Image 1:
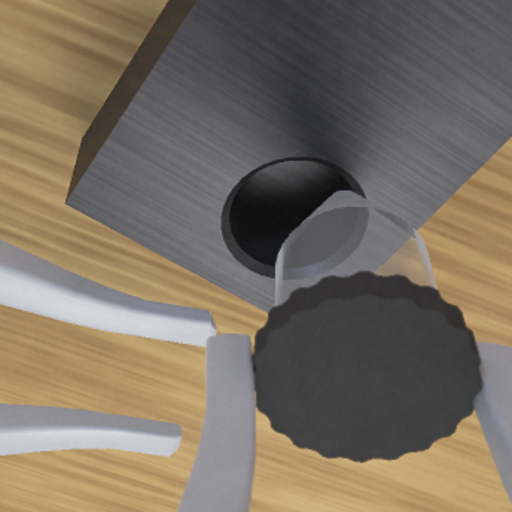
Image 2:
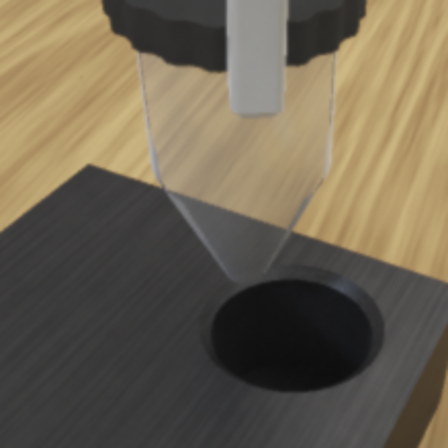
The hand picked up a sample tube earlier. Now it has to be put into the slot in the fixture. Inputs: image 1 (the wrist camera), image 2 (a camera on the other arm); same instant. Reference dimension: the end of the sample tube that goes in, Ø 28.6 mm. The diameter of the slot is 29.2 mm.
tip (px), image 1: (343, 204)
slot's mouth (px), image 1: (293, 221)
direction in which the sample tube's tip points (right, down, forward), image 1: [0.16, -0.58, 0.80]
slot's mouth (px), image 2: (292, 323)
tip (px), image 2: (245, 269)
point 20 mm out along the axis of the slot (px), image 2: (296, 234)
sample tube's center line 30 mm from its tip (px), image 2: (241, 133)
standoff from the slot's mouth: 5.0 mm
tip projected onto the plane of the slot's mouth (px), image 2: (245, 290)
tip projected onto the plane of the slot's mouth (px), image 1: (340, 192)

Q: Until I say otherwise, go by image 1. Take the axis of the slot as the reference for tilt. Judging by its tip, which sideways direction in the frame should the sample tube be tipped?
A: Left

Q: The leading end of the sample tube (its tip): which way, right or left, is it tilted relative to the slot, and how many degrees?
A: Right, 4.2°

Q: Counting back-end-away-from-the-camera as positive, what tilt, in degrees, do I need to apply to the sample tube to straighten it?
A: 2.7 degrees

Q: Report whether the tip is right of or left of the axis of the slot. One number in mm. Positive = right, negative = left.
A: 11.3

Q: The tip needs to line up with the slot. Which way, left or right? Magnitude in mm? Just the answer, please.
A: left, 11.3 mm

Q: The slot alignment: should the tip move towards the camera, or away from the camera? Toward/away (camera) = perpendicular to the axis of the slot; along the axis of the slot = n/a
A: away

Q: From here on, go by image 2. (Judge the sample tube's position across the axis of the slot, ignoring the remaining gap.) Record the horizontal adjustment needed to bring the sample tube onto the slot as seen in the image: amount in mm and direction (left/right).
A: 8.6 mm right

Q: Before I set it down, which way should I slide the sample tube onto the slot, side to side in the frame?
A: Right
